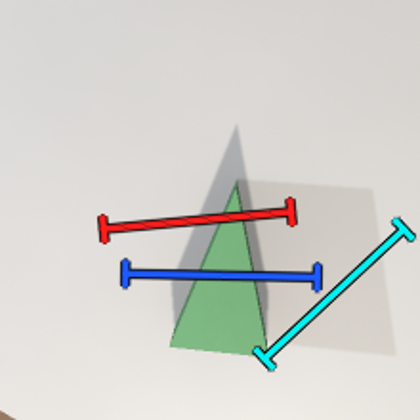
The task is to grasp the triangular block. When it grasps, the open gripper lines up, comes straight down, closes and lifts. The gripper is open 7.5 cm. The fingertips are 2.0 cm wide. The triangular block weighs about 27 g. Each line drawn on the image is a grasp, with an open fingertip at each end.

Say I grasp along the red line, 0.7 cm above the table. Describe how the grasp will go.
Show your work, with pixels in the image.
Open fingertips: [103, 229] and [291, 211]
Way in: clear.
The fingers overlap it by 1.6 cm from their tips.
Width at the pads: 1.3 cm
Once gripped, the pads press on it about 15° from head-on.
Weight: about 27 g
Center of mass: [225, 291], 2.9 cm horizontally from the middle of where it's gripped
The pads can hold that.
Answer: It's held firmly, and lifts cleanly.
